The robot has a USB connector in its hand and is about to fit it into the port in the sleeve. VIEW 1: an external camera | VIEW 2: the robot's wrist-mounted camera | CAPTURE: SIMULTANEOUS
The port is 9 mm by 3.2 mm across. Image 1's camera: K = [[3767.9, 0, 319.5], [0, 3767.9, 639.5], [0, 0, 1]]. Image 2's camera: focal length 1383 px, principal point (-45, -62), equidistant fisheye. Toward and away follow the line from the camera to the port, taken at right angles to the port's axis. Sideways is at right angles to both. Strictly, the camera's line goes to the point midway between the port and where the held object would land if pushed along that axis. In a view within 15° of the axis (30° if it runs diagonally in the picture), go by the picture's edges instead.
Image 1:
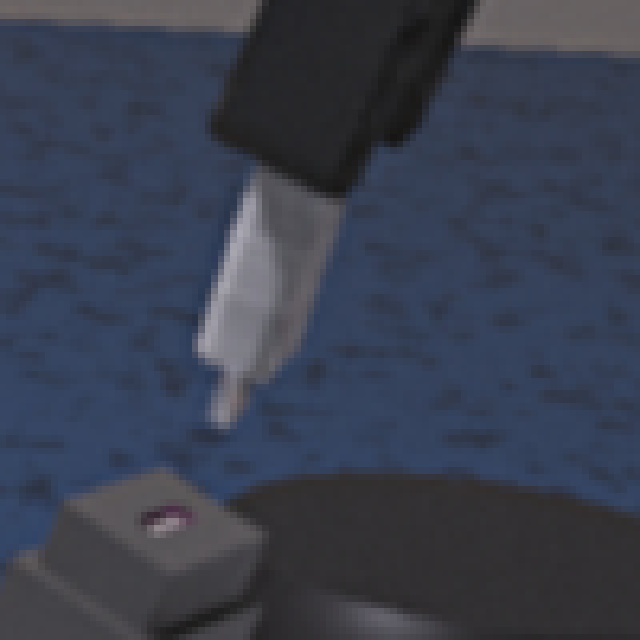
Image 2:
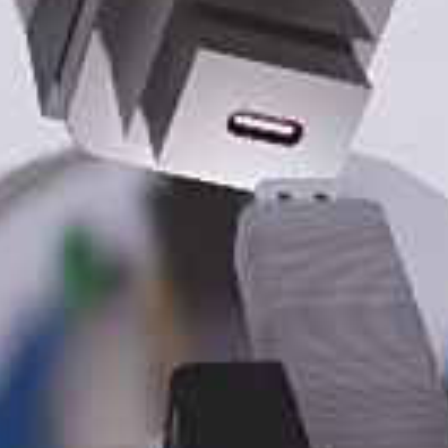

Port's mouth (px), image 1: (166, 518)
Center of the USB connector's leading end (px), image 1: (226, 413)
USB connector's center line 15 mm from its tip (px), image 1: (268, 284)
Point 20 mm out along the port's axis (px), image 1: (236, 358)
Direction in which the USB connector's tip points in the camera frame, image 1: [-0.30, 0.87, 0.39]
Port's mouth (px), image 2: (265, 128)
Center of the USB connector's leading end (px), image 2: (294, 186)
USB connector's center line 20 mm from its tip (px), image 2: (334, 324)
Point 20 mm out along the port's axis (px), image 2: (305, 231)
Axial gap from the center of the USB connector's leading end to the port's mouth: 14 mm
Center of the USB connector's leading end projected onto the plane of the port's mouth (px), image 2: (267, 117)
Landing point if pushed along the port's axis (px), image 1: (178, 525)
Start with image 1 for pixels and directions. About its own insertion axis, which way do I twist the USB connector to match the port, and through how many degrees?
Clockwise, through 14 degrees.
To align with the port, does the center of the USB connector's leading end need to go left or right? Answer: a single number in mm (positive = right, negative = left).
-1
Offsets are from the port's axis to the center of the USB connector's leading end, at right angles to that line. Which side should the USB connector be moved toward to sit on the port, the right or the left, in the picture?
left
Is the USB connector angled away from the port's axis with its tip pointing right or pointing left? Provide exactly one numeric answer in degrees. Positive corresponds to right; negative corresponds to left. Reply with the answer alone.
5
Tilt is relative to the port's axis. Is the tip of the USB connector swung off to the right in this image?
Yes.
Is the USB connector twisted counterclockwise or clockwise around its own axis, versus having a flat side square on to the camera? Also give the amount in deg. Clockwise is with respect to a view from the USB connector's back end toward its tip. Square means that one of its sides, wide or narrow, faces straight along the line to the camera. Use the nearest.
Unclear from this view: probably between 38 degrees clockwise and 0 degrees. A closer look or another angle would help.
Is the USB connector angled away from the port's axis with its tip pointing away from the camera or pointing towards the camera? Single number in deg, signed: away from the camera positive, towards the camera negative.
-2
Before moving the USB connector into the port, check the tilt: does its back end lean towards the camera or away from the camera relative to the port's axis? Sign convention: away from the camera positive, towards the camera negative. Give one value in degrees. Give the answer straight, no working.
2
